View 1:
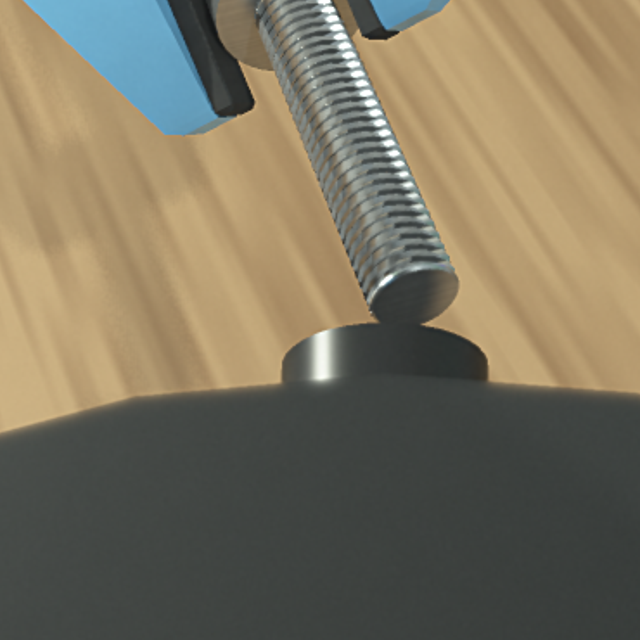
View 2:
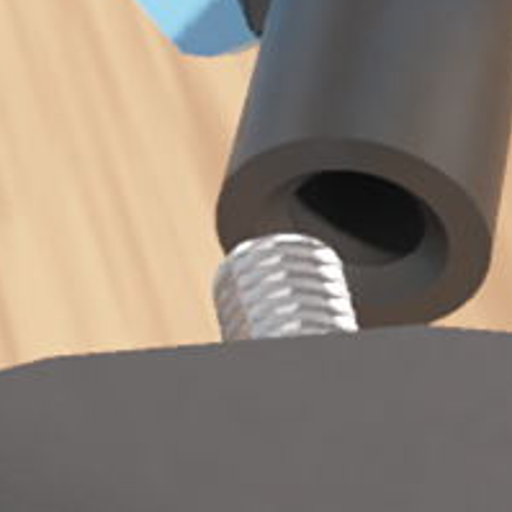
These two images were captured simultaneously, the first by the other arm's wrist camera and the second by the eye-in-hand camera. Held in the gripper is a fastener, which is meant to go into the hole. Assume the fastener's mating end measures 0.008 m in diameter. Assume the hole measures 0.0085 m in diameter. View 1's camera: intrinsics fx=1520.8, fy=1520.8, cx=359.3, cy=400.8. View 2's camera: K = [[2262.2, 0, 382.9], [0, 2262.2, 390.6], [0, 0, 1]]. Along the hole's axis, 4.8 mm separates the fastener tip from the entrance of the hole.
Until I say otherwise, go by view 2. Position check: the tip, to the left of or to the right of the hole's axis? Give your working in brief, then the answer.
Tip at [275, 276], hole at [352, 239]
Gap along the axis ≈ 4.8 mm
Pushed straight in, it lands at [289, 218]
Its miss has a component of 65.8 px to the left
Scale that way ≈ 16.59 px/mm
Offset = 65.8 / 16.59 = 4.0 mm
Answer: left
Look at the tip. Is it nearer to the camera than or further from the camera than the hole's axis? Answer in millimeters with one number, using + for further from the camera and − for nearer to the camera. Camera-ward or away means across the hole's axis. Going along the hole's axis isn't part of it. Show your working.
View 2: tip at [275, 276], hole at [352, 239]
View 1: tip at [415, 299], hole at [384, 368]
Let g be the gap along the axis, d the offset away from view 2's camera, and s the offset to the right in view 2
s ≈ -4.0 mm
In view 2 it looks 3.1 mm out along the axis: 0.74 g + 0.68 d + 0.01 s = 3.1
In view 1 it looks 5.7 mm out along the axis: 0.91 g - 0.32 d - 0.28 s = 5.7
Solving: g = 4.8 mm, d = -0.6 mm
Answer: -0.6
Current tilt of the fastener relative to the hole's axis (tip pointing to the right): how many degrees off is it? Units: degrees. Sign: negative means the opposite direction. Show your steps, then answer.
Tip at [275, 276]
10 mm back along its center line: [307, 406]
If it were straight, that would be at [243, 407]
The difference has a component of 61.3 px to the right
At about 17.84 px/mm, that's 61.3 / 17.84 = 3.4 mm
Its tail end leans asin(3.4 / 10) = 20° that way, so its tip points to the left
Answer: -20
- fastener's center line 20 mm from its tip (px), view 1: [345, 132]
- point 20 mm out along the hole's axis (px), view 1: [383, 162]
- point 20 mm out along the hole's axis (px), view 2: [295, 502]
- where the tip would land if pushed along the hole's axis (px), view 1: [416, 352]
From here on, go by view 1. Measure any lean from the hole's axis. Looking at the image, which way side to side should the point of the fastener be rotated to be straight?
Left
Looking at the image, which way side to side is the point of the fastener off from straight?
Right
